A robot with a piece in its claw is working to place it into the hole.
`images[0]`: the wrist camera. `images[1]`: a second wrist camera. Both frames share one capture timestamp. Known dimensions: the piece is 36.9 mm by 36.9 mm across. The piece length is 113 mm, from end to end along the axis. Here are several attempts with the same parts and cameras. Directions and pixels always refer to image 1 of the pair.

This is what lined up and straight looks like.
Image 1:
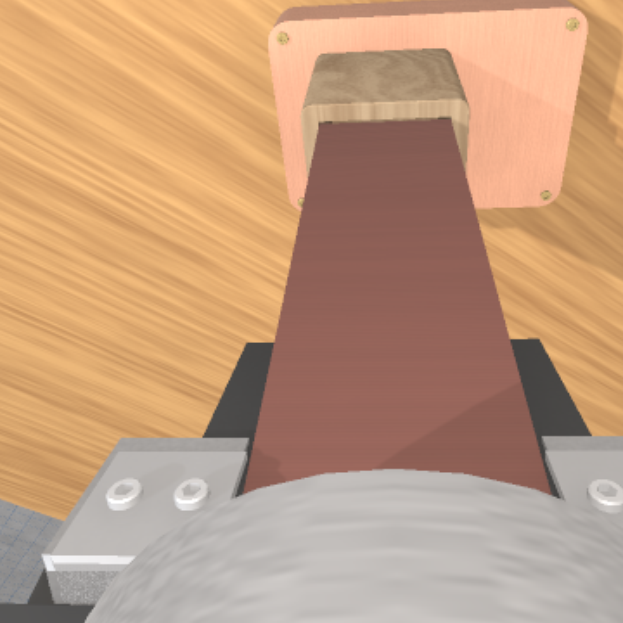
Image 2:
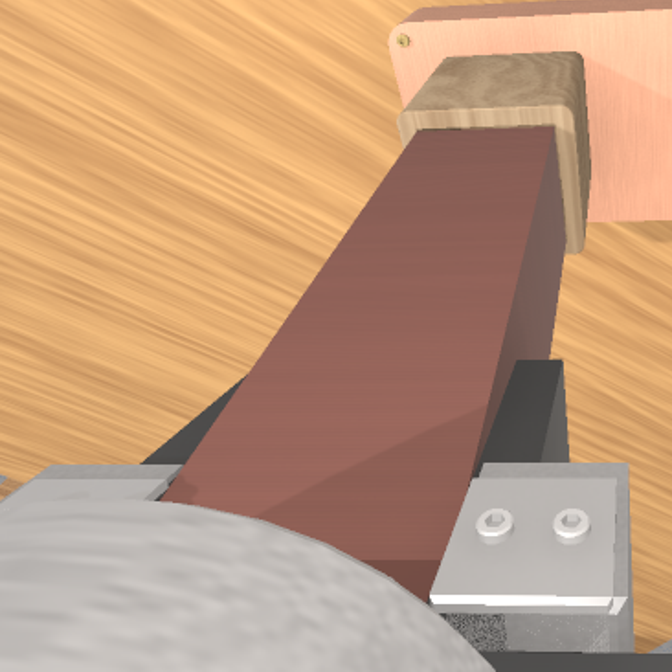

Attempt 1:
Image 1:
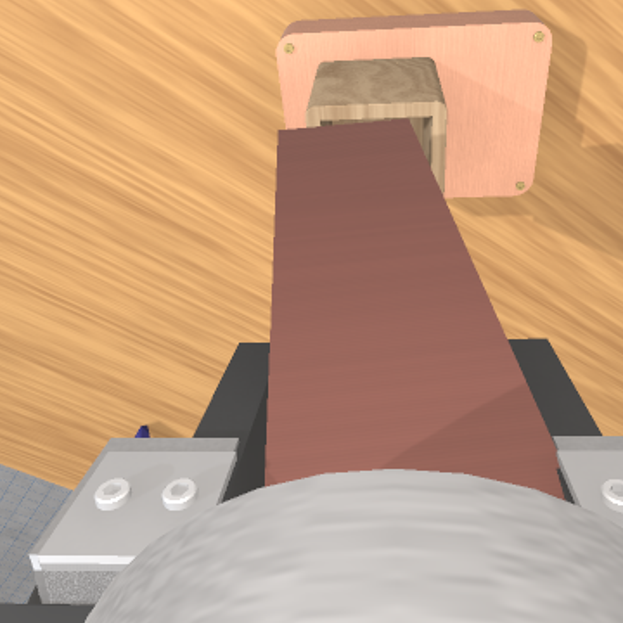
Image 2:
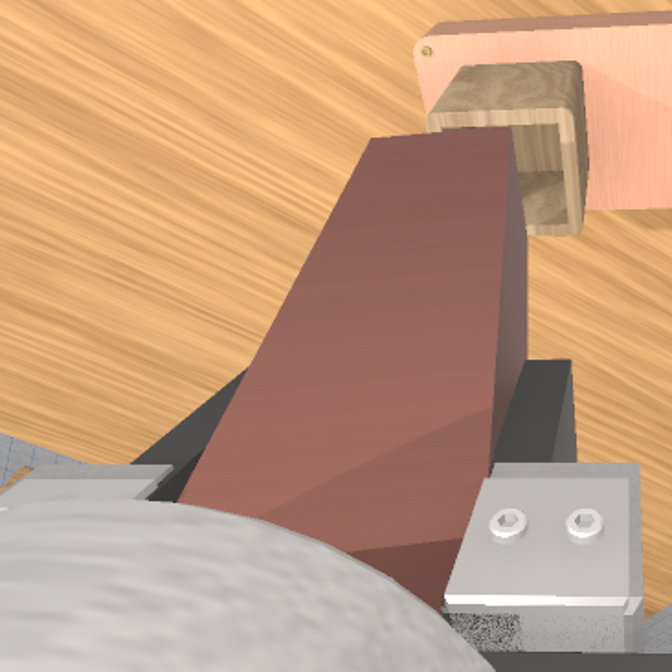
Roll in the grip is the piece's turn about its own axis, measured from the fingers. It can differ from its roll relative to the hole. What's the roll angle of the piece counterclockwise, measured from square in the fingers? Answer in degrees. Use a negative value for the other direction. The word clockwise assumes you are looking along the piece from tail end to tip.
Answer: 0.0
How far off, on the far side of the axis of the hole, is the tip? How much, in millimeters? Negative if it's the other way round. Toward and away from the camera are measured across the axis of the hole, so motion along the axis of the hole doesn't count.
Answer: -11.1
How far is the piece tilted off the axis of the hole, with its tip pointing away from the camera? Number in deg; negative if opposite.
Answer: +0.6
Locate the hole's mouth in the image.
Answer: x=377, y=168
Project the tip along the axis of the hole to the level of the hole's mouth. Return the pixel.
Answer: x=351, y=138
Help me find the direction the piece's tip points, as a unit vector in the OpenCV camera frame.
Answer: [-0.09, -0.55, 0.83]
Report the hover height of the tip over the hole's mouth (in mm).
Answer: 29.7

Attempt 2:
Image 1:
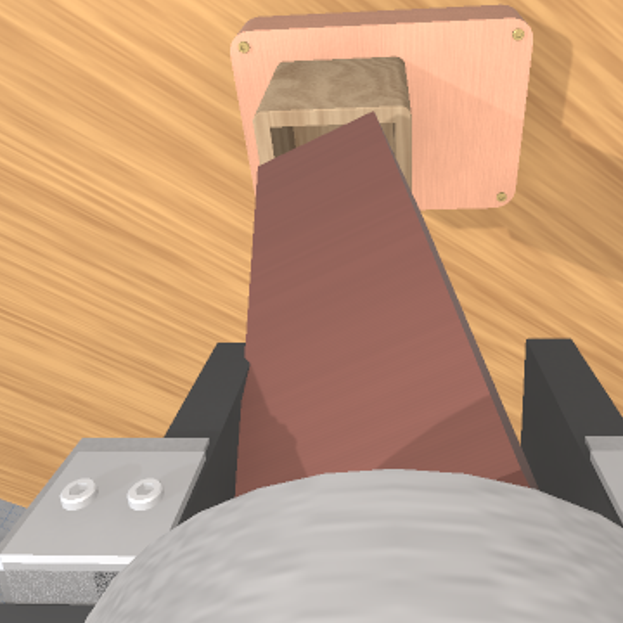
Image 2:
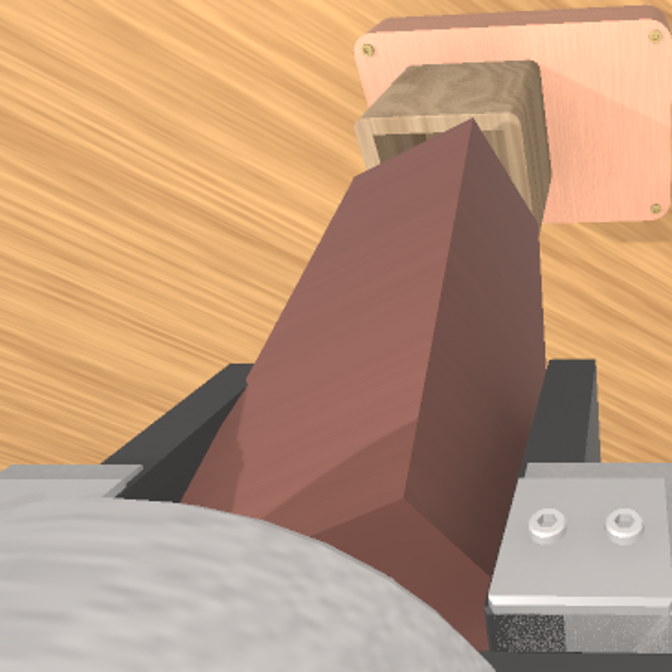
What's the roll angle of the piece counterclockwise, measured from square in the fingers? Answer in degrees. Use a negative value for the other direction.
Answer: +21.5
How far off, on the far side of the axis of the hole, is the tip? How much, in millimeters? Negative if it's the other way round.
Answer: -2.1
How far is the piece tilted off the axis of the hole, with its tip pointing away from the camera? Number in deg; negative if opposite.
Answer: +3.2
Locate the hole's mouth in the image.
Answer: x=336, y=179
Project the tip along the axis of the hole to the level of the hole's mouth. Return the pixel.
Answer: x=343, y=175
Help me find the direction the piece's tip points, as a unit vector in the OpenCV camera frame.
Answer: [-0.11, -0.52, 0.85]
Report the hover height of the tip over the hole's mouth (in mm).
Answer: 9.0

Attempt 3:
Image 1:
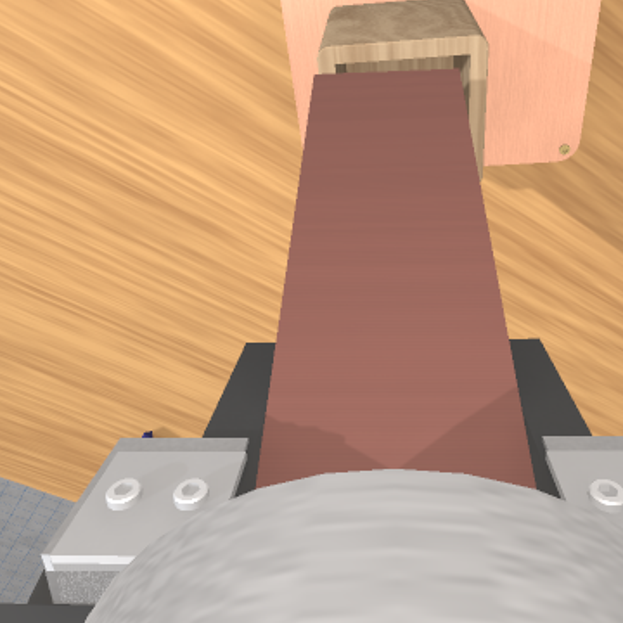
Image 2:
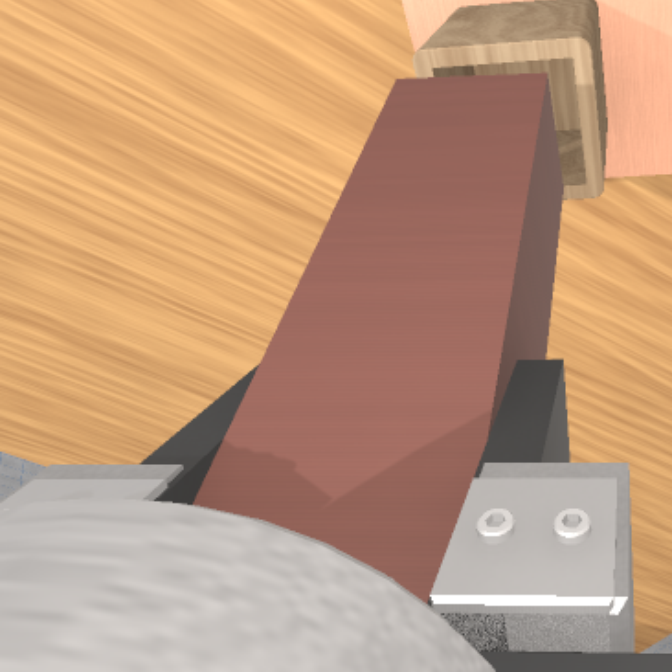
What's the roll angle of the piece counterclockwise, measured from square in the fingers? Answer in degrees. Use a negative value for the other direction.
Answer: +0.1
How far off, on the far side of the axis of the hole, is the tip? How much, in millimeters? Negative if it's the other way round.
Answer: -2.8
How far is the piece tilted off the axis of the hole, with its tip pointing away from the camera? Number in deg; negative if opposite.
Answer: -12.6
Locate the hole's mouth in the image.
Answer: x=404, y=122
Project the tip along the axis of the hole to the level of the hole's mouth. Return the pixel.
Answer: x=386, y=114
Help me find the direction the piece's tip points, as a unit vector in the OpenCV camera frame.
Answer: [0.03, -0.72, 0.69]
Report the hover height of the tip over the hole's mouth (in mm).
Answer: 10.7
